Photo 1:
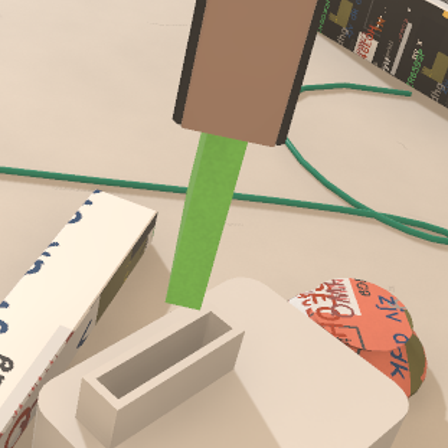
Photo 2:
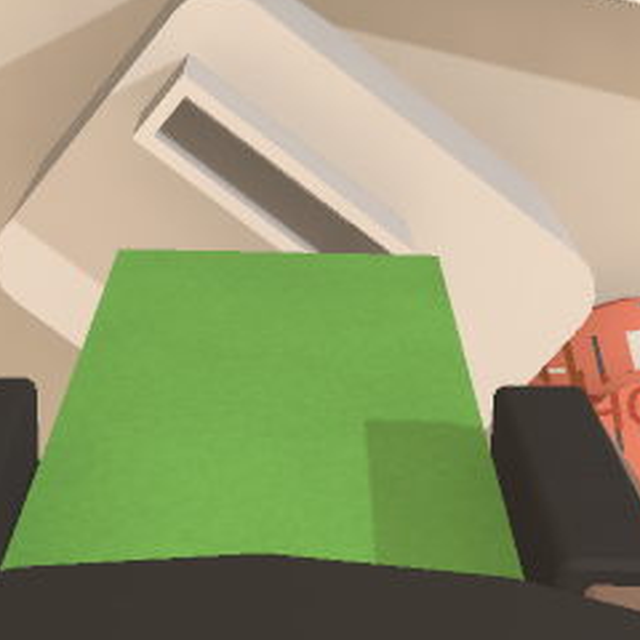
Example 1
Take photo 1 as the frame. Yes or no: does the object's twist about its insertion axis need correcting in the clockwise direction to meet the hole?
Yes
